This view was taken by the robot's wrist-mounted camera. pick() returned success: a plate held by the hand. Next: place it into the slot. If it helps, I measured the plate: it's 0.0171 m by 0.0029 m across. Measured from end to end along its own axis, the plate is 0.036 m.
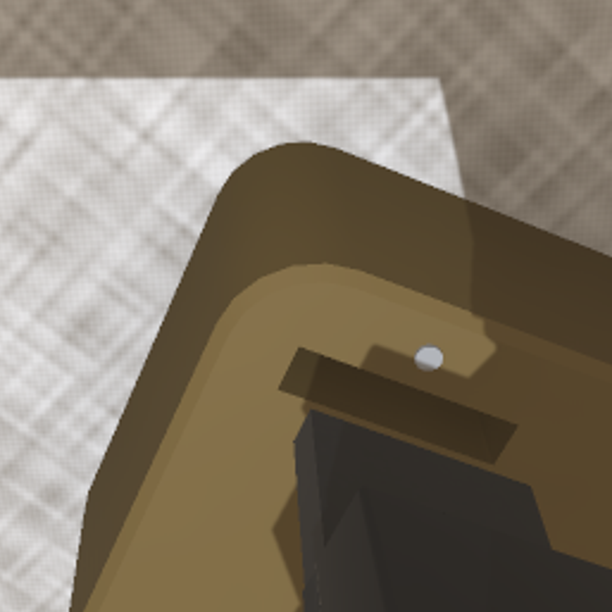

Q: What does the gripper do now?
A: It's lined up and straight, so slide it straight in.

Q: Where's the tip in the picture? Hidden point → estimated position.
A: (412, 462)

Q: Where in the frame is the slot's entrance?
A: (399, 407)

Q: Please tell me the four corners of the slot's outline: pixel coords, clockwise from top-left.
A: (298, 346), (518, 425), (493, 465), (277, 389)

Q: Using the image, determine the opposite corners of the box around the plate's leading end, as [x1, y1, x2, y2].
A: [293, 406, 530, 514]

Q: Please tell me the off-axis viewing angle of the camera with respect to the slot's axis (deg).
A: 33 degrees

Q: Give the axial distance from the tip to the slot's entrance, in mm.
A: 7 mm

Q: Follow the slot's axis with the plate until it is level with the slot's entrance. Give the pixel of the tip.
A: (401, 408)

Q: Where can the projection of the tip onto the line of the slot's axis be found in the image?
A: (410, 461)
